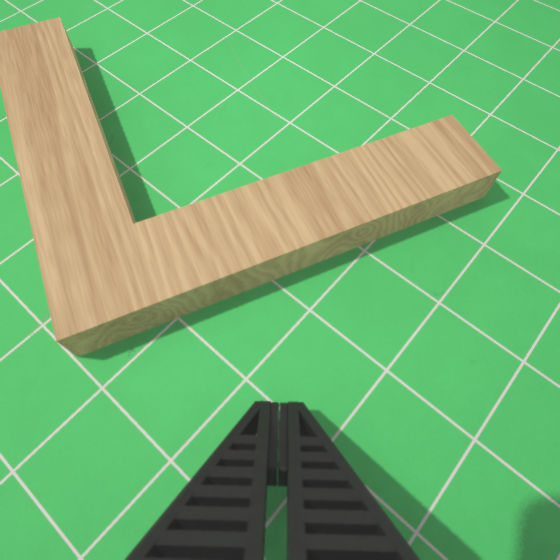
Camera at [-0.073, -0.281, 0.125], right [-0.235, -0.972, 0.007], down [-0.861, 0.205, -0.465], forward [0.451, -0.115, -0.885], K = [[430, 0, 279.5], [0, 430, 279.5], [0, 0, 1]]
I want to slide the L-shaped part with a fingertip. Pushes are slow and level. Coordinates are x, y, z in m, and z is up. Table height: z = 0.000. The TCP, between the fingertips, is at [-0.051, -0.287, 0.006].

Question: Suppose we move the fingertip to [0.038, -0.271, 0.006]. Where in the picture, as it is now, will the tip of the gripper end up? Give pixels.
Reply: [179, 173]

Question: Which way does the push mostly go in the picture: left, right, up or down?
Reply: up

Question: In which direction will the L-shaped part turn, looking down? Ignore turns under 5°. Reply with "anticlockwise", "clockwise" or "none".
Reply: none
